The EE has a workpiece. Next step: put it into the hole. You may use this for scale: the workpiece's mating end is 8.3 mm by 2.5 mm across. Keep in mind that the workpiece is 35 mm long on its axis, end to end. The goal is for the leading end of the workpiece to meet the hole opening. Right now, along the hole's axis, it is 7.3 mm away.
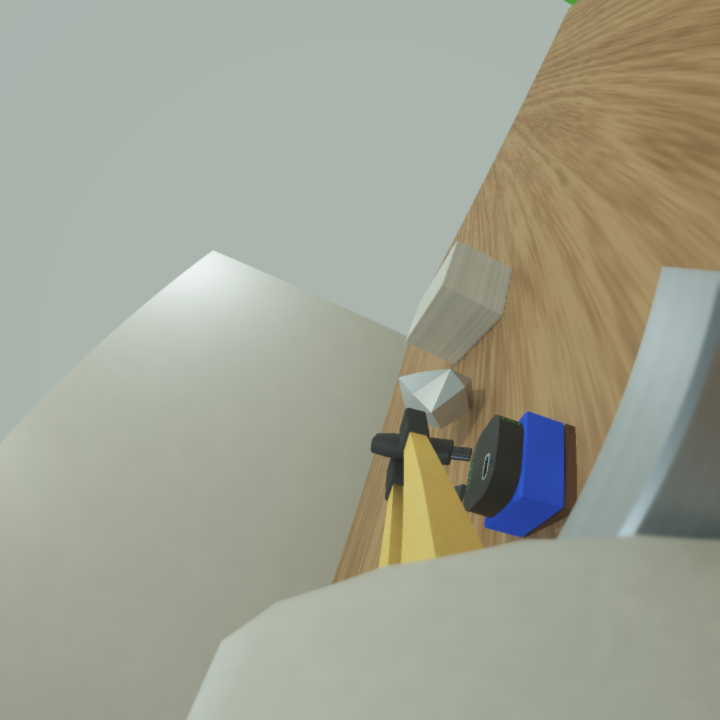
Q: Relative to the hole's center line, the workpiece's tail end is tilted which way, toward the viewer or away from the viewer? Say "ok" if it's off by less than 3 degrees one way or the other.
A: Away

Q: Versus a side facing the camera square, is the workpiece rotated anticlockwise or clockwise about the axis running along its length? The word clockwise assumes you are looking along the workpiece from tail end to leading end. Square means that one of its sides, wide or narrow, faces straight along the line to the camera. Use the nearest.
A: Clockwise

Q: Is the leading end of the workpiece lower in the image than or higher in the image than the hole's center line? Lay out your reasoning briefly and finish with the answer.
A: Leading end at x=471, y=454, hole at x=485, y=466
Gap along the axis ≈ 7.3 mm
Pushed straight in, it lands at x=490, y=460
Its miss has a component of 6.9 px toward the top of the picture
Scale that way ≈ 2.82 px/mm
Offset = 6.9 / 2.82 = 2.4 mm
Final answer: Higher

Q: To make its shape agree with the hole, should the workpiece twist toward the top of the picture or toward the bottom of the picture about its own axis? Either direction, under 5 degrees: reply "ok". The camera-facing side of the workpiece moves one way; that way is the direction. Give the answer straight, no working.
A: Down

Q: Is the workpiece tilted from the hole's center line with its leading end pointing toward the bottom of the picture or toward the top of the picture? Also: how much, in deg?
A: Up, 11 degrees

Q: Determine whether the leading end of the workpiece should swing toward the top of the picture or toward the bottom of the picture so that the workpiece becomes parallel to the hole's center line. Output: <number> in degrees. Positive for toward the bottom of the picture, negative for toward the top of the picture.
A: 11

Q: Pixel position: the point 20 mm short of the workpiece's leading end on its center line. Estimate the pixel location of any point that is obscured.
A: x=415, y=448

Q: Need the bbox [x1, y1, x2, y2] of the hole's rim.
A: [483, 455, 488, 477]

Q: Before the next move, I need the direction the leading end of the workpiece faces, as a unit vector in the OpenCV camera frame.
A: [0.94, 0.07, -0.33]

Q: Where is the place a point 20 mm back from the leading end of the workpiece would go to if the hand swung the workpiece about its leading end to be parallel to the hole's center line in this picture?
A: x=417, y=437
